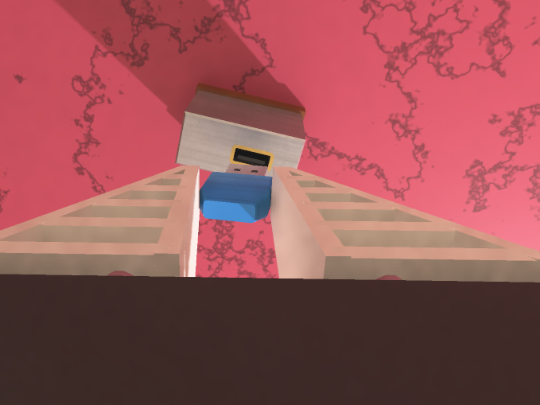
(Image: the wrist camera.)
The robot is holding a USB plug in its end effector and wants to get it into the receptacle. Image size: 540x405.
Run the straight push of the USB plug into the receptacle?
Not yet. Tilt the USB plug's tail end 6 deg right, pivoting on its tip. Twist it 11 deg clockwise, as seen from its tail end. Shift the USB plug 1.1 mm away from the camera. Then guide it straight in.
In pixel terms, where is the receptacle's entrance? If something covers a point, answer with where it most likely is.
[251, 158]
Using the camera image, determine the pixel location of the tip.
[248, 171]
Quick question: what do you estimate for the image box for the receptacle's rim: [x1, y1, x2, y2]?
[232, 147, 270, 168]
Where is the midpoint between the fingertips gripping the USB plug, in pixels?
[235, 190]
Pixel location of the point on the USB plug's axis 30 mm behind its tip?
[230, 208]
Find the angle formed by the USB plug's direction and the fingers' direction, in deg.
12 deg
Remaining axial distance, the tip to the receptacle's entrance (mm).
15.9 mm
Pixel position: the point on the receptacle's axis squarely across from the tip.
[249, 175]
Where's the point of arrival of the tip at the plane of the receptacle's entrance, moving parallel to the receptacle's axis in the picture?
[251, 155]
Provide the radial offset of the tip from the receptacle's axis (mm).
1.2 mm
